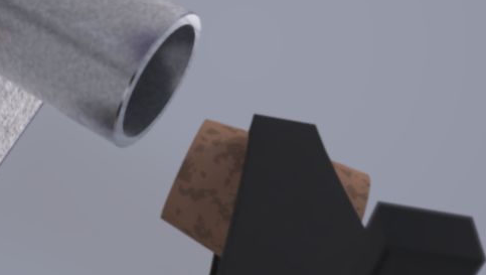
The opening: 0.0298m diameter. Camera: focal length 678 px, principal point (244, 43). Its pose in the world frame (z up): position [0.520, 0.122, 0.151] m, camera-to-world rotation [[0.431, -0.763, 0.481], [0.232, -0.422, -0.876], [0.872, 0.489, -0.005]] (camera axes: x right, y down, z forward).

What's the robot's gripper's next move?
Tilt the held stopper's back end 5° toward the bottom of the picture and 8° nearer to the camera, pivoting on its leading end. Shift the held stopper 14.2 mm toward the top of the picture and 2.2 mm further from the camera. Then guide it straight in.
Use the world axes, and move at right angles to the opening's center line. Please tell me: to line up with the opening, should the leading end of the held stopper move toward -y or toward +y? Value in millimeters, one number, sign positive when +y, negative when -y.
2.8
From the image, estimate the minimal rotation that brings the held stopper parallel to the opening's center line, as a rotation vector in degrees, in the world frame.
[-6, -8, 1]
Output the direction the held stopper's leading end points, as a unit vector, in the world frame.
[-0.06, -0.09, -0.99]
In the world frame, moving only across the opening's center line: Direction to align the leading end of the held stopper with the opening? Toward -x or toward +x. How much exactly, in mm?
14.1 mm +x
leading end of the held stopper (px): (184, 167)
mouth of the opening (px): (160, 81)
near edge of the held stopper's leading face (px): (180, 167)
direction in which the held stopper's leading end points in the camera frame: [-0.91, -0.41, 0.06]
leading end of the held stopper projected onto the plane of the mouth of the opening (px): (126, 133)
